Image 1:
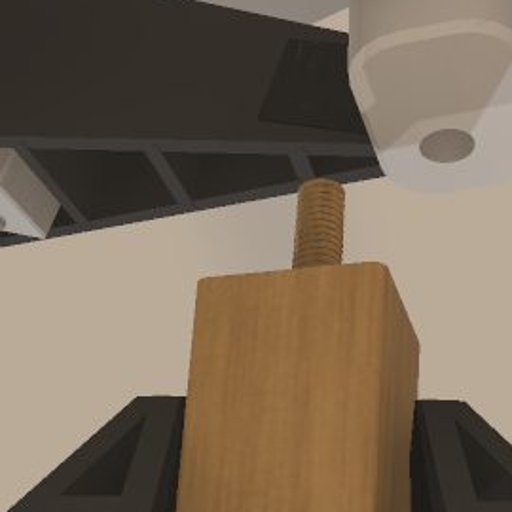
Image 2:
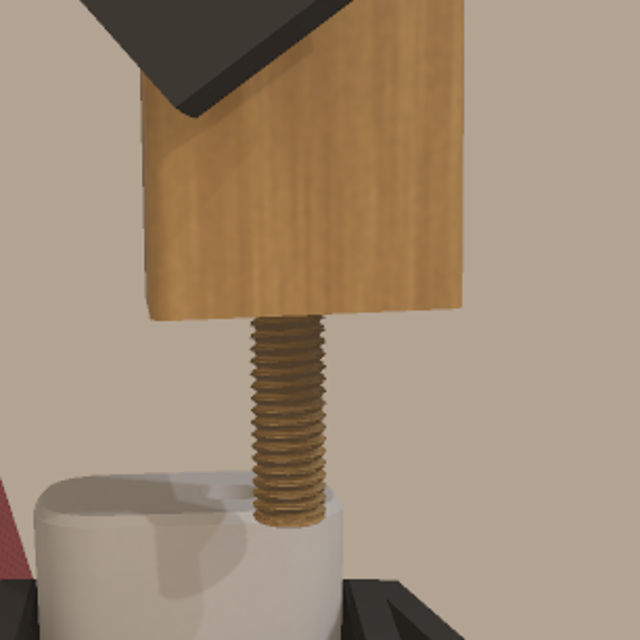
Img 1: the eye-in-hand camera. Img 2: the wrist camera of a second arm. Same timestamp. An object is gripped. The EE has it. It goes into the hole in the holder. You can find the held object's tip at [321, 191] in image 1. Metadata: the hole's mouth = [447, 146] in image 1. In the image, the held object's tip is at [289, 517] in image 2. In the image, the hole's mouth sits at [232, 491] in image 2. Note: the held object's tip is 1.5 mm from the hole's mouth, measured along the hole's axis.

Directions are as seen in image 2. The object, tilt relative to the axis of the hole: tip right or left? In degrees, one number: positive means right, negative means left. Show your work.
Tip at [289, 517]
30 mm back along its center line: [285, 122]
If it were straight, that would be at [291, 124]
The difference has a component of 6.3 px left
At about 13.67 px/mm, that's 6.3 / 13.67 = 0.5 mm
Its back end leans asin(0.5 / 30) = 1° that way, so its tip points right
=> 1
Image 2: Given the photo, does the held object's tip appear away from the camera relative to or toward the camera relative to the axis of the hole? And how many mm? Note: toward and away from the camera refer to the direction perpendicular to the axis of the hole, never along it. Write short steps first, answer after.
Image 2: tip at [289, 517], hole at [232, 491]
Image 1: tip at [321, 191], hole at [447, 146]
Let g be the gap along the axis, d the offset away from image 2's camera, and s the offset to the right in image 2
s ≈ 5.0 mm
In image 2 it looks -2.1 mm out along the axis: 0.97 g + 0.23 d - 0.01 s = -2.1
In image 1 it looks -15.5 mm across the axis (right is positive): 1.0 d + 0.01 s = -15.5
Solving: g = 1.6 mm, d = -15.6 mm
=> 15.6 mm toward
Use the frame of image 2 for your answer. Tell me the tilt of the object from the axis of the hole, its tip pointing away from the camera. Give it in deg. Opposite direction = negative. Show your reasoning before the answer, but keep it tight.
If it were straight, the object would be seen about 75° from end-on
It's seen about 73° from end-on
Its back end leans 75 - 73 = 2° toward the camera, so its tip points away from the camera
=> 2
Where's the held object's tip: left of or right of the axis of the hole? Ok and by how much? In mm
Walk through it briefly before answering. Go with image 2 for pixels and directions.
Tip at [289, 517], hole at [232, 491]
Gap along the axis ≈ 1.5 mm
Pushed straight in, it lands at [289, 535]
Its miss has a component of 56.6 px right
Scale that way ≈ 11.35 px/mm
Offset = 56.6 / 11.35 = 5.0 mm
=> 5.0 mm right
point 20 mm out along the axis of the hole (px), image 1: [454, 298]
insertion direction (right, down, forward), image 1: [0.02, -0.90, 0.43]
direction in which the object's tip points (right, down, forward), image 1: [0.06, -0.90, 0.44]
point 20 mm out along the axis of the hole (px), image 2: [230, 277]
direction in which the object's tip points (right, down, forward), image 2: [0.04, 0.96, 0.27]
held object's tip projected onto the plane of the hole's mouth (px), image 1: [322, 181]
